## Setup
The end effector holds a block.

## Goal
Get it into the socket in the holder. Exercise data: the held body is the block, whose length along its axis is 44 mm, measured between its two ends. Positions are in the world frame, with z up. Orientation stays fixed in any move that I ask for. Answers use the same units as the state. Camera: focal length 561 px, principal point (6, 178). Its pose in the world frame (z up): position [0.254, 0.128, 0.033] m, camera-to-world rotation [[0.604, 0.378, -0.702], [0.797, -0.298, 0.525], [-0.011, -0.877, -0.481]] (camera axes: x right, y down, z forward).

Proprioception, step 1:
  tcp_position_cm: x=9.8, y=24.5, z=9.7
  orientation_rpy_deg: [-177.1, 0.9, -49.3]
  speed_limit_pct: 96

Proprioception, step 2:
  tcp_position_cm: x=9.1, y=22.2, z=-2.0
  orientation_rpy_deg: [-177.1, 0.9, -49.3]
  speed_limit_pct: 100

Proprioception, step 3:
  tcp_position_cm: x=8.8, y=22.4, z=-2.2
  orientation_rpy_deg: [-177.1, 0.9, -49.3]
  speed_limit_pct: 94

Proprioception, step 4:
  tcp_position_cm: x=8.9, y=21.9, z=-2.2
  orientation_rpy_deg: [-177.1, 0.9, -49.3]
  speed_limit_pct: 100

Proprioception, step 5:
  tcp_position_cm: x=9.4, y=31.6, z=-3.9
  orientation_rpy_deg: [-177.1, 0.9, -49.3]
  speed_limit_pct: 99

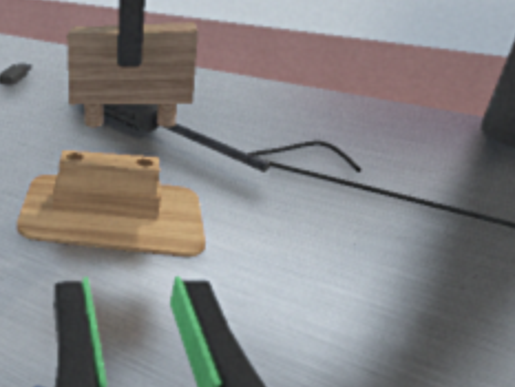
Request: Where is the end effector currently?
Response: x=9.4, y=31.6, z=-3.9

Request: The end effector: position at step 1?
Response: x=9.8, y=24.5, z=9.7

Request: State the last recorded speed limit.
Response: 99%

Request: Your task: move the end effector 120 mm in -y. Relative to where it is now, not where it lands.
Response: x=0.0, y=-12.0, z=0.0
